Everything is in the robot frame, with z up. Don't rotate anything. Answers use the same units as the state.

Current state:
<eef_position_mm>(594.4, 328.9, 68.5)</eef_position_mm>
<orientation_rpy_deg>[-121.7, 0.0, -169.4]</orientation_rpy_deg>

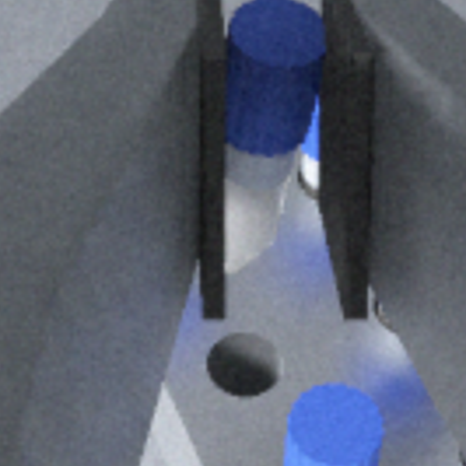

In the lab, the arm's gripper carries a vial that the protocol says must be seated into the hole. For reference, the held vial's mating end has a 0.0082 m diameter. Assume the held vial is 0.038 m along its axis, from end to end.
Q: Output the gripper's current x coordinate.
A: 594.4
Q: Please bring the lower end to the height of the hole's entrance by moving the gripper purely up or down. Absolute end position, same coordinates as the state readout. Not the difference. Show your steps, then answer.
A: Now at (594.4, 328.9, 68.5)
Move by (0.0, 0.0, -21.6)
x: 594.4 + 0.0 = 594.4
y: 328.9 + 0.0 = 328.9
z: 68.5 - 21.6 = 46.9
Answer: (594.4, 328.9, 46.9)
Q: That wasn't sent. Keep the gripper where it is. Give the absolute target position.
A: (594.4, 328.9, 68.5)
